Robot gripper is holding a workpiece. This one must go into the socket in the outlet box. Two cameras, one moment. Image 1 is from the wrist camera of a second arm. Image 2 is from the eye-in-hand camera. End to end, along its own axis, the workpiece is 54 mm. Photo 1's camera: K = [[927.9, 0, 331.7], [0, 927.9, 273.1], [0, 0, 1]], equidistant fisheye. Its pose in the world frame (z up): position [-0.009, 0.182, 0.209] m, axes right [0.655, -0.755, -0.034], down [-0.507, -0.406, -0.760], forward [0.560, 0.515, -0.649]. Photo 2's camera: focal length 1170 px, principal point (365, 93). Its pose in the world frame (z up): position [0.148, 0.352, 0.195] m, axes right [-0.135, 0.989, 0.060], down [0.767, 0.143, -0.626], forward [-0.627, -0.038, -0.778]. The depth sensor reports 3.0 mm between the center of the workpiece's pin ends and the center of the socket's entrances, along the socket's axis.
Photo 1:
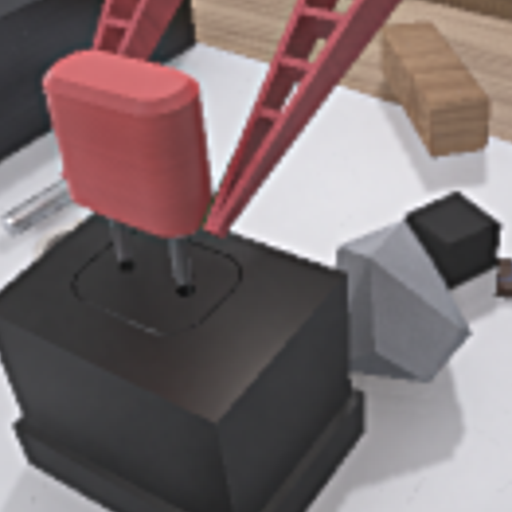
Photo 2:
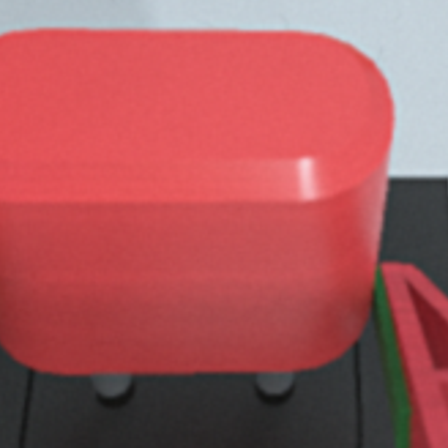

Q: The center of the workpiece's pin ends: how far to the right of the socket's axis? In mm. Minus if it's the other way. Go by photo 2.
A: 0
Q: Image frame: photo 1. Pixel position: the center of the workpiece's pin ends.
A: (154, 268)
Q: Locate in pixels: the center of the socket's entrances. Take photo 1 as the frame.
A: (156, 277)
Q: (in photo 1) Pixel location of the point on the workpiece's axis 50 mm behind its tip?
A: (120, 90)
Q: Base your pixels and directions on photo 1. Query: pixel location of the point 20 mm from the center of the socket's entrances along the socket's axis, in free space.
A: (143, 213)
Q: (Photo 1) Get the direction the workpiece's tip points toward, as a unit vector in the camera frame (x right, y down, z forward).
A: [0.04, 0.76, 0.65]
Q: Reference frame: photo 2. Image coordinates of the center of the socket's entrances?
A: (195, 388)
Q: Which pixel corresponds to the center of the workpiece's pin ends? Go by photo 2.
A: (194, 379)
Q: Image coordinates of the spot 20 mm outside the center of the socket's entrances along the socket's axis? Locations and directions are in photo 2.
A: (185, 308)
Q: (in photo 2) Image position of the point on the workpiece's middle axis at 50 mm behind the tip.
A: (164, 123)
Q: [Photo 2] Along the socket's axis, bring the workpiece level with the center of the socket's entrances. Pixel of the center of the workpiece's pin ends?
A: (195, 390)
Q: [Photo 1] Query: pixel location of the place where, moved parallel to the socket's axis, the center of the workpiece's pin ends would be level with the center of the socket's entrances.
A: (156, 277)
